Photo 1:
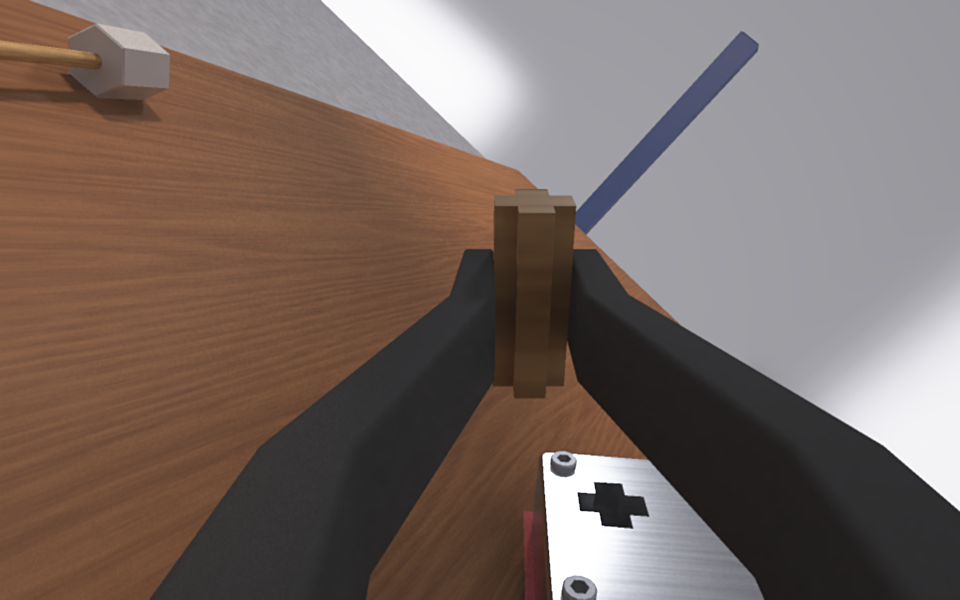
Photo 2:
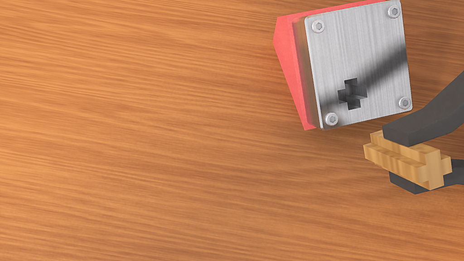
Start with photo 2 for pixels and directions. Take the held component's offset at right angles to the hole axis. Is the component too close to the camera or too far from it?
Too far
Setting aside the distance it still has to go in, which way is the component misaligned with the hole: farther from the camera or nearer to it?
Farther
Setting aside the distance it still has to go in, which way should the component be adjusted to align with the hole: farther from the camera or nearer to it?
Nearer
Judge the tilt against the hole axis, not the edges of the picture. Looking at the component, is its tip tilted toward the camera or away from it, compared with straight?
toward
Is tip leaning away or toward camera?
toward
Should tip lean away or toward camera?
away
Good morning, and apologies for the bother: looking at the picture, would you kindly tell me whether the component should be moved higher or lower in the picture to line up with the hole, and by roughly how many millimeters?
Higher, by 19 mm
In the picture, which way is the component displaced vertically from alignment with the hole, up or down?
Down
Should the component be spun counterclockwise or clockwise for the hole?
Clockwise
